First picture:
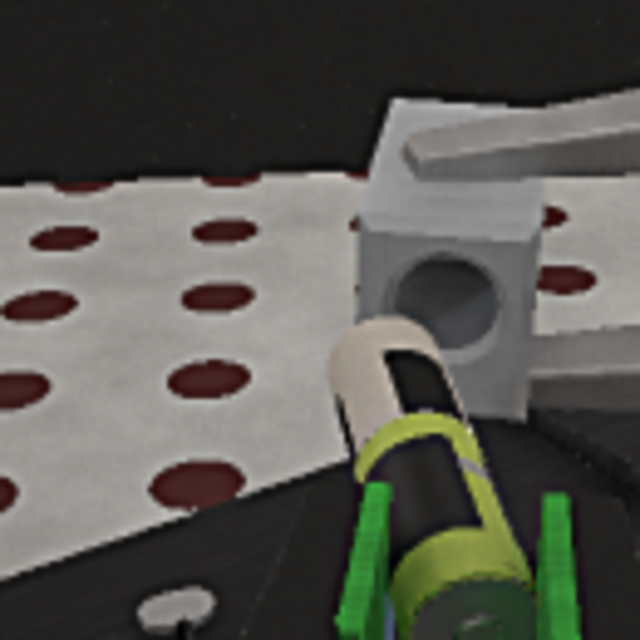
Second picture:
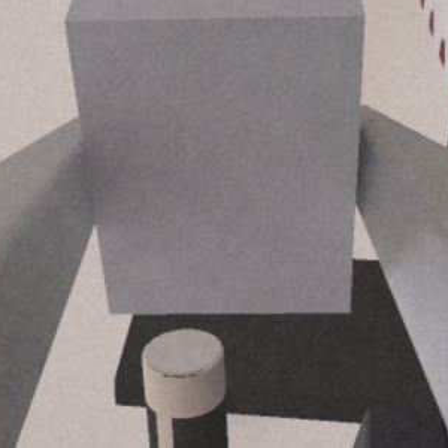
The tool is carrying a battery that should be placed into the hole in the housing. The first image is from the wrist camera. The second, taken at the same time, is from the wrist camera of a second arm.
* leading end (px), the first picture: [383, 364]
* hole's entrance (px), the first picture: [445, 309]
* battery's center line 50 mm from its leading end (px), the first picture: [475, 631]
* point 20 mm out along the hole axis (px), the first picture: [434, 379]
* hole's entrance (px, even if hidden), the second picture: [213, 255]
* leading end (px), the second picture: [182, 350]
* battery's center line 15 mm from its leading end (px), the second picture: [187, 424]
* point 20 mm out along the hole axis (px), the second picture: [219, 343]
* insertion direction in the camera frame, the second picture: [-0.03, -0.85, -0.52]
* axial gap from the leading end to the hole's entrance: 29.0 mm
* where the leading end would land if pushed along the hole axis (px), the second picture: [171, 228]
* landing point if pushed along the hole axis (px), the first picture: [406, 263]

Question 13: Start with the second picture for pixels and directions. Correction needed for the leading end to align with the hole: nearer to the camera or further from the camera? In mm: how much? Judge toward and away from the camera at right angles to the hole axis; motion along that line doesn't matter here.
nearer, 6.8 mm

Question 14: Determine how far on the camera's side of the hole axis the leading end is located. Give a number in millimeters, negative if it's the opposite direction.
-6.8

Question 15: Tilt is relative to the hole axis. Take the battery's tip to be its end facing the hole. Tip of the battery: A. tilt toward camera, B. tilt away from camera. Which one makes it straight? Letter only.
A

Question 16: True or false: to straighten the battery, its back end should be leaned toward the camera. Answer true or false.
false
